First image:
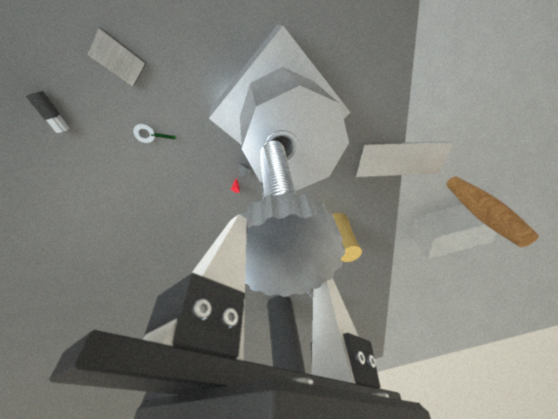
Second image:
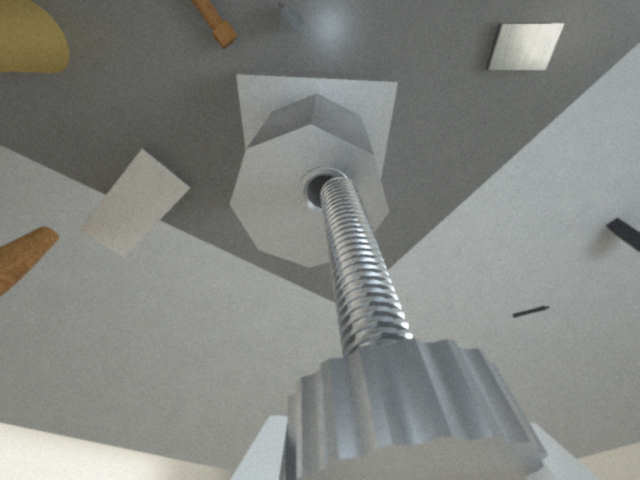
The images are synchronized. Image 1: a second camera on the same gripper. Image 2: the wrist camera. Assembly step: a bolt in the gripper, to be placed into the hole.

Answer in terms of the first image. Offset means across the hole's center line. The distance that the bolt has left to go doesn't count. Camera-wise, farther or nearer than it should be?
Nearer
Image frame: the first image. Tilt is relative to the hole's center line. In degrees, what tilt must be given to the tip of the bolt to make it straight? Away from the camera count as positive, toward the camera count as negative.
-4°
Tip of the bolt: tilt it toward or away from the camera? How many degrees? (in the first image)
Toward, 4°
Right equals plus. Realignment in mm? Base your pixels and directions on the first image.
7.7 mm
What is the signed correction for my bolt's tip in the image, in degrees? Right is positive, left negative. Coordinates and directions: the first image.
-3°
